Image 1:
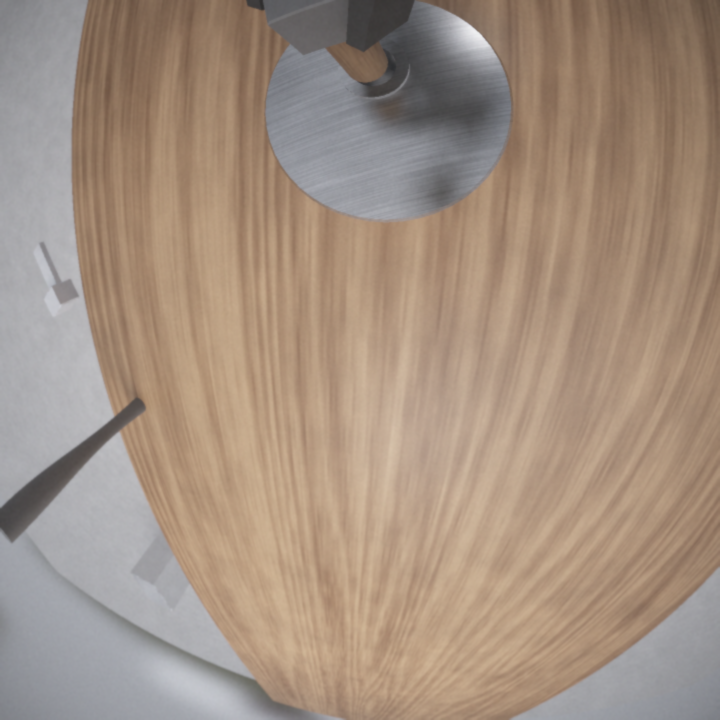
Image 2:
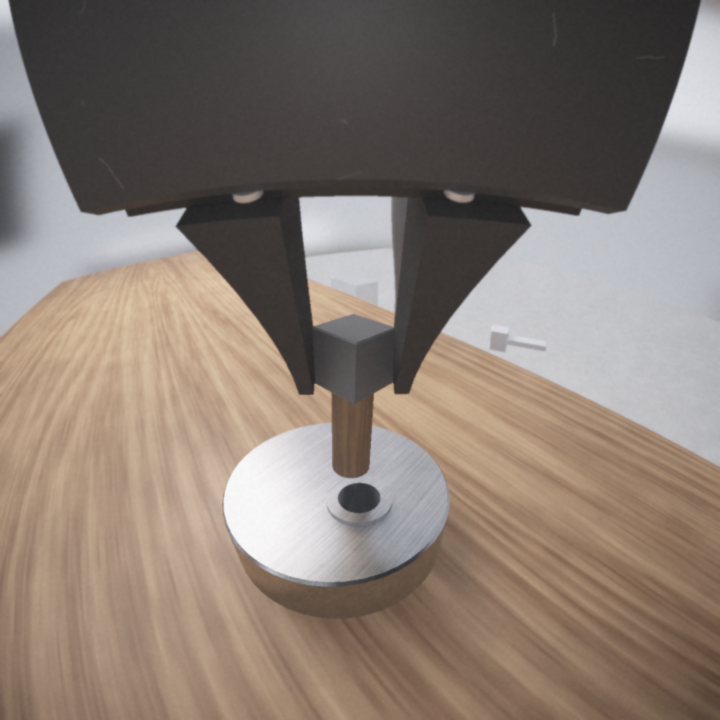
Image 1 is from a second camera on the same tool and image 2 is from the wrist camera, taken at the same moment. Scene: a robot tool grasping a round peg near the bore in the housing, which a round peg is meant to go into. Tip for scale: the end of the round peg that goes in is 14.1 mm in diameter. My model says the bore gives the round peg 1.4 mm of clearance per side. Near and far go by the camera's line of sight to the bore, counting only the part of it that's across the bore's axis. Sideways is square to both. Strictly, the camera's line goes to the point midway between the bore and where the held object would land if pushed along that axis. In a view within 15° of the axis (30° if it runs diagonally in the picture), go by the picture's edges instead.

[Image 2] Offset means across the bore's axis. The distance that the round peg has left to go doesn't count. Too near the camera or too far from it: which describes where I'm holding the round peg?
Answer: Too far from it.
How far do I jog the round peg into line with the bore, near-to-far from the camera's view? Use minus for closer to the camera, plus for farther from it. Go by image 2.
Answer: -3.6 mm
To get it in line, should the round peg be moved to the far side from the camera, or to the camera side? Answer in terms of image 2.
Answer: To the camera side, 3.6 mm.
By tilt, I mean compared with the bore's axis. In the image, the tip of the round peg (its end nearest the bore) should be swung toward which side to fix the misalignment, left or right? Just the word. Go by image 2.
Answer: right
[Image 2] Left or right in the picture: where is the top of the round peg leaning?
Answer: Right
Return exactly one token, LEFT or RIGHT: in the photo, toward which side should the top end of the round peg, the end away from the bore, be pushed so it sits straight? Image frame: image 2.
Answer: LEFT
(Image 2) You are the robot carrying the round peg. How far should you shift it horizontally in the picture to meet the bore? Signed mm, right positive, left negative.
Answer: +2.8 mm
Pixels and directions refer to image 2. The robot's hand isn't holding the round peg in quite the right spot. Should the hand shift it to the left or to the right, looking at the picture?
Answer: It should shift it to the right.
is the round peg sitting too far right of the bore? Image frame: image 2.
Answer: no
